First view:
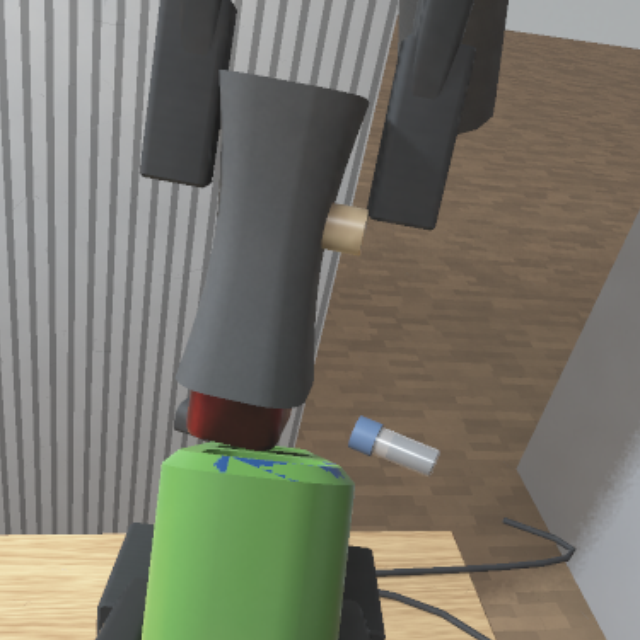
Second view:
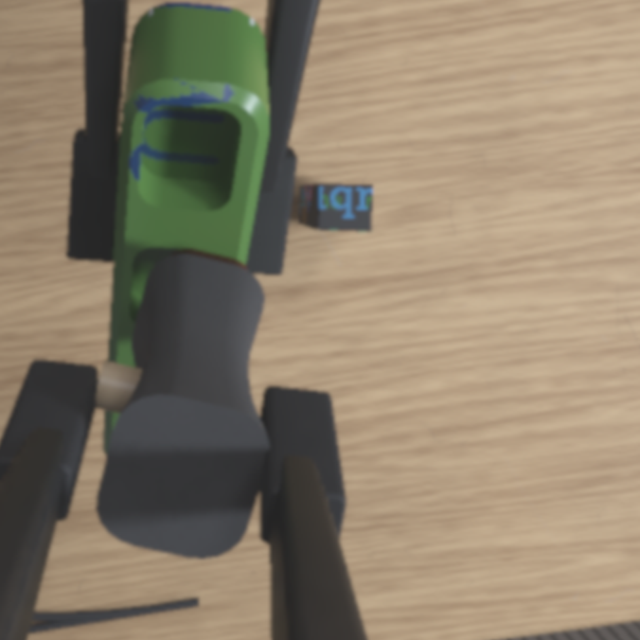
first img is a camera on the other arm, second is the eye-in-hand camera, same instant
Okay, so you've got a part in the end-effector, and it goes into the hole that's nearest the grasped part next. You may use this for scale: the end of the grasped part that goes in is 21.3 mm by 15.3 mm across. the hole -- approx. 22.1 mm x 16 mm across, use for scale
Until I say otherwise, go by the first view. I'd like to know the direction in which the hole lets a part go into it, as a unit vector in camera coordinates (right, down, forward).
[-0.11, 0.99, -0.03]

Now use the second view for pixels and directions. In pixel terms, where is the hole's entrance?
(173, 290)

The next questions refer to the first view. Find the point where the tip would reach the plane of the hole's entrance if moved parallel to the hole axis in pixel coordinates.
(236, 448)

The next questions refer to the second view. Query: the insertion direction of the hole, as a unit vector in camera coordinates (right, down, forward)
[-0.01, -0.67, 0.74]

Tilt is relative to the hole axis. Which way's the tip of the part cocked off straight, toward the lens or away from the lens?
Away

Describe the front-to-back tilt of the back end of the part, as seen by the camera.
Leaning toward the camera

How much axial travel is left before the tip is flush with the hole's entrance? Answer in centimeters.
0.40 cm

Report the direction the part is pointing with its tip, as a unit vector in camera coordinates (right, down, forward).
[0.02, -0.37, 0.93]

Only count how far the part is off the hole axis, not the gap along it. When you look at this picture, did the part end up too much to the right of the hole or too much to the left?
right

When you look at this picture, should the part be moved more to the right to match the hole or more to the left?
left

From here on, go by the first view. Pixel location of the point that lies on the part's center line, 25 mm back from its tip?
(264, 280)

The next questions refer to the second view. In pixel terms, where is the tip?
(199, 302)

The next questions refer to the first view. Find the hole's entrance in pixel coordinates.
(264, 450)

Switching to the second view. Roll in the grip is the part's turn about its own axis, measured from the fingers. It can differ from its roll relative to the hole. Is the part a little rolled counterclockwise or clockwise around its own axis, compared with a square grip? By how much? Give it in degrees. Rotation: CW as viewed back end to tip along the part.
7.4° clockwise

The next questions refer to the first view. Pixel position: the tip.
(239, 424)

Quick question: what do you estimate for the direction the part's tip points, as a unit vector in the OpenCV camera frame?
[-0.18, 0.93, 0.32]

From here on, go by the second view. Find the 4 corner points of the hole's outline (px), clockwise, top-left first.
(134, 245), (222, 252), (210, 333), (128, 327)

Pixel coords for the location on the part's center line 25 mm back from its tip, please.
(192, 370)

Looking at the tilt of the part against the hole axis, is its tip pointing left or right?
Right

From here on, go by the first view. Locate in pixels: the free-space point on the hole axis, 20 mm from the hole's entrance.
(277, 335)

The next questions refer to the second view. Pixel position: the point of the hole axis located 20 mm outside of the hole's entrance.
(170, 374)

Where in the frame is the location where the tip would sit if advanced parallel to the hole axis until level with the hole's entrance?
(199, 286)

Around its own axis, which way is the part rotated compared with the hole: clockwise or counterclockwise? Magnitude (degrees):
7.4° clockwise

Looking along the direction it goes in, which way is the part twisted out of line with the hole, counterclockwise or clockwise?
It's twisted 7.4° clockwise out of line.

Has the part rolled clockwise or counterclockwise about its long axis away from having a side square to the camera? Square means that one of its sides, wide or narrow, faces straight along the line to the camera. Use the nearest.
Clockwise

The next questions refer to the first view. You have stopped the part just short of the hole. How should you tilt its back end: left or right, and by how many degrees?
Left, 3.4°

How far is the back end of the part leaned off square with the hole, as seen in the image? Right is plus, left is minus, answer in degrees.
3.4°

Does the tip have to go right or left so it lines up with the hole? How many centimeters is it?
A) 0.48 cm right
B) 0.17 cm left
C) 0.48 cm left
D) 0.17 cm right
A

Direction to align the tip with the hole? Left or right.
Right
